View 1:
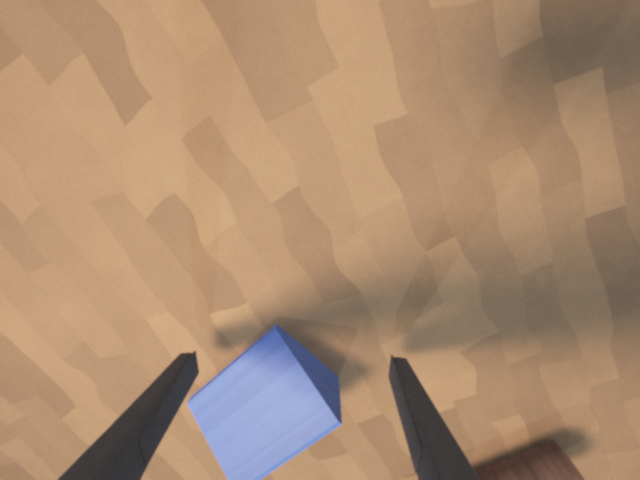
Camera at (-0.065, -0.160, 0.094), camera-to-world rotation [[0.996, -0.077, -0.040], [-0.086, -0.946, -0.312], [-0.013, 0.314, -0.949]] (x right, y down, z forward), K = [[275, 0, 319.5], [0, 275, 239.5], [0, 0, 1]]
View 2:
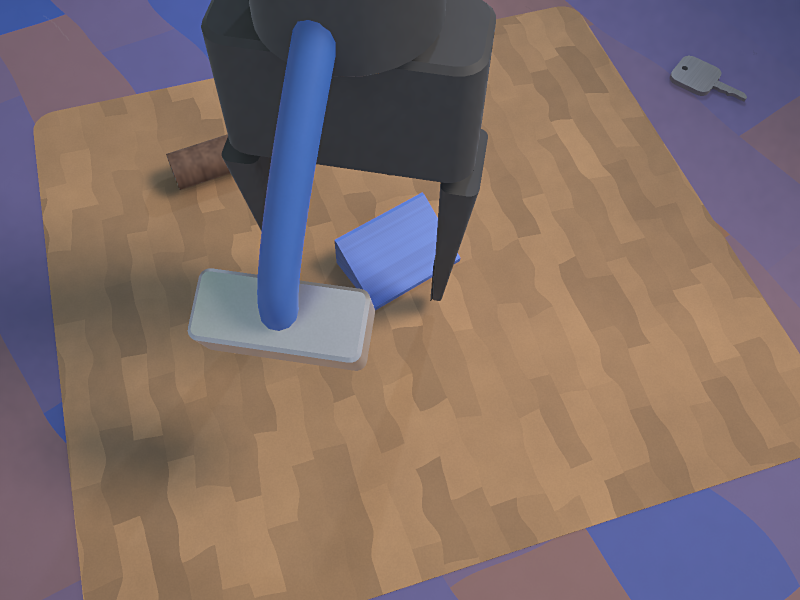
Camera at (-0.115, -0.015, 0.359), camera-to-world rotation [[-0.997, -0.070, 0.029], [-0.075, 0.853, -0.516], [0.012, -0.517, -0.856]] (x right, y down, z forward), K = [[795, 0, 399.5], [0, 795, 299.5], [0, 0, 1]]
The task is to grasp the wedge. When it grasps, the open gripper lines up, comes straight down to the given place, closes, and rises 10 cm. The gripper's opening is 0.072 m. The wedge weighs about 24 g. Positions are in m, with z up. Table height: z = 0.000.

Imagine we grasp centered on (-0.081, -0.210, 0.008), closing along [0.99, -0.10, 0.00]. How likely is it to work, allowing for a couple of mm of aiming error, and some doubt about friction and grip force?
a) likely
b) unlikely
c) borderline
b
